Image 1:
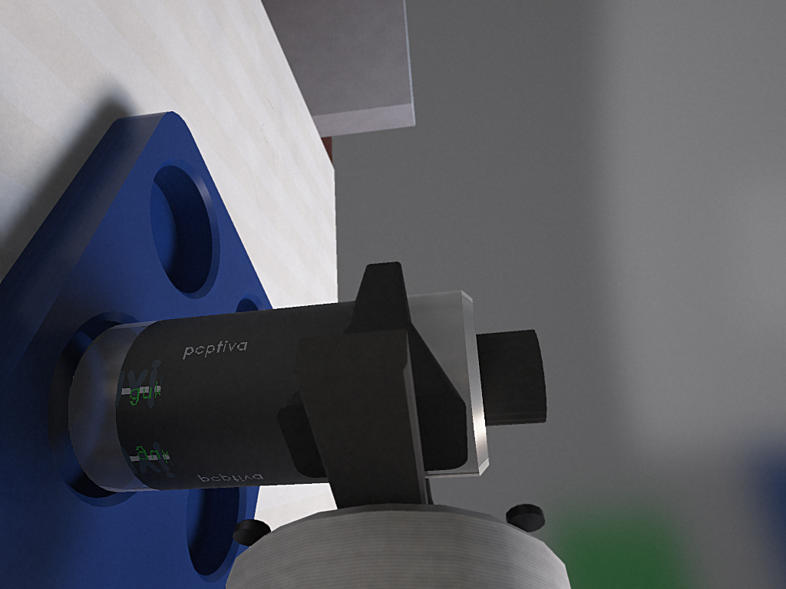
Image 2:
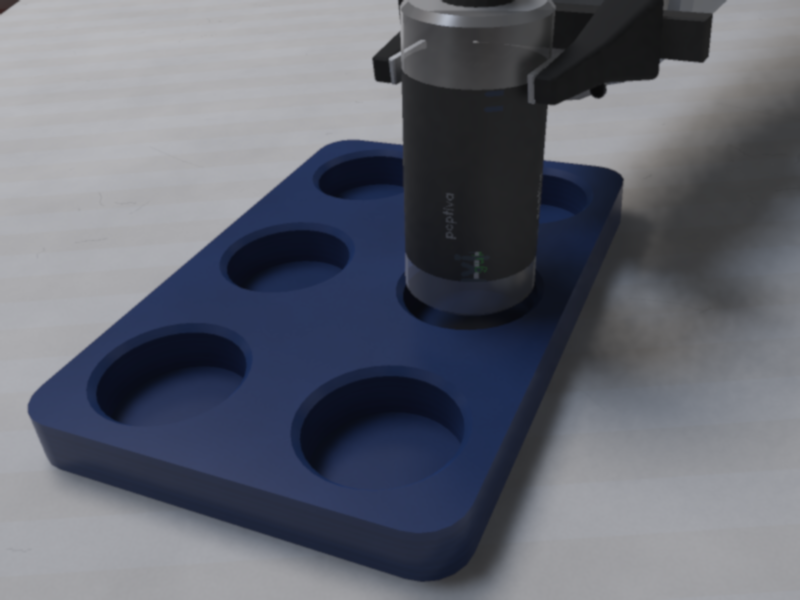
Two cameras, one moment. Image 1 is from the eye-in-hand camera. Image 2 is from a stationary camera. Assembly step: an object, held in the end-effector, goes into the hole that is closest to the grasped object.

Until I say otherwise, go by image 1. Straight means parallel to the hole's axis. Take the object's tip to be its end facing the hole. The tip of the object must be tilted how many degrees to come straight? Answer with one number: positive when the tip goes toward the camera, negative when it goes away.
+3°
